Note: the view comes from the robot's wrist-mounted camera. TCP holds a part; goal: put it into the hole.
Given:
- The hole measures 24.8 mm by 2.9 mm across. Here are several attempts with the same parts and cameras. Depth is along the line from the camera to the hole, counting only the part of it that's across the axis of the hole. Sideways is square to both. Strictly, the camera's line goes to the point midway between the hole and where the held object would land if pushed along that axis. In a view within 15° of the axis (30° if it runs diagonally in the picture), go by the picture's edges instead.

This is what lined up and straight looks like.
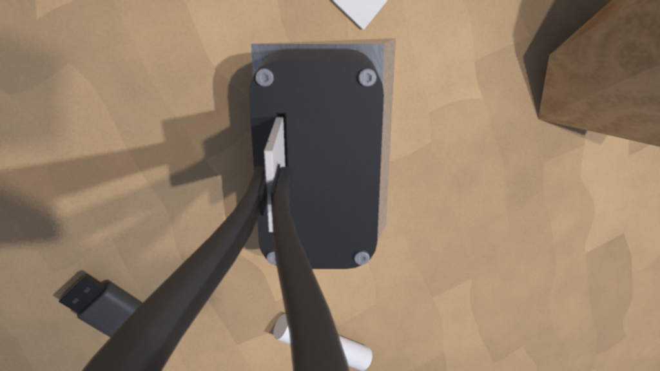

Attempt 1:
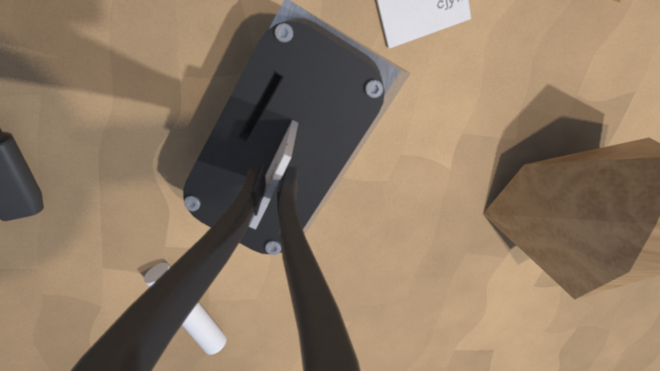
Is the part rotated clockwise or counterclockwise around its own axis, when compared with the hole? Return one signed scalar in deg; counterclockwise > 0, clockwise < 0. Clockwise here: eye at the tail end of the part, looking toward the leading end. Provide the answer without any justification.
4

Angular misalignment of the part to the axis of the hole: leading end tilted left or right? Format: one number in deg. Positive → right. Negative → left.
-3

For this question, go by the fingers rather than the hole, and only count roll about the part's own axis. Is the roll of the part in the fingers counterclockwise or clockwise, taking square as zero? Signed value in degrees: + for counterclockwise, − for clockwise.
-26

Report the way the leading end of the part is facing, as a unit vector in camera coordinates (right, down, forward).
[0.00, -0.40, 0.92]

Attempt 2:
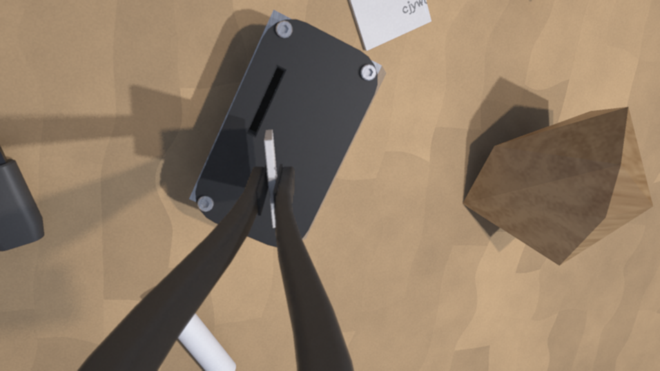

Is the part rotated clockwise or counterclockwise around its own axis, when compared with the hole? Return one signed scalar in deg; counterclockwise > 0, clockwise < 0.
30

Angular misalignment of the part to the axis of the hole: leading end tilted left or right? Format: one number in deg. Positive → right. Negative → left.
0

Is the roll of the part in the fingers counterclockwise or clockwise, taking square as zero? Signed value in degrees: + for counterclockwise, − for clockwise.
4

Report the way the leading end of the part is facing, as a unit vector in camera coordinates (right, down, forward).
[-0.11, -0.20, 0.97]

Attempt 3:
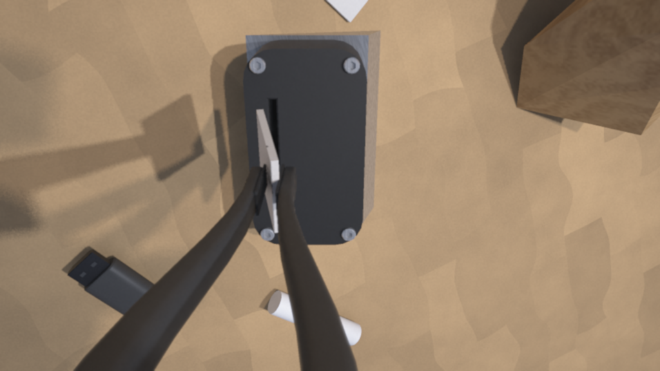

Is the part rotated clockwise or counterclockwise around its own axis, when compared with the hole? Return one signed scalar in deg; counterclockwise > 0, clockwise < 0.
0

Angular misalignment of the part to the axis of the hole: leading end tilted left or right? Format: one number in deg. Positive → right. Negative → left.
-16

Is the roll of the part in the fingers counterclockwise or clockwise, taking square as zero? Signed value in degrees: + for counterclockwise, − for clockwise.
-1

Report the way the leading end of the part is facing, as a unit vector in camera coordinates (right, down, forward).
[-0.23, -0.55, 0.80]
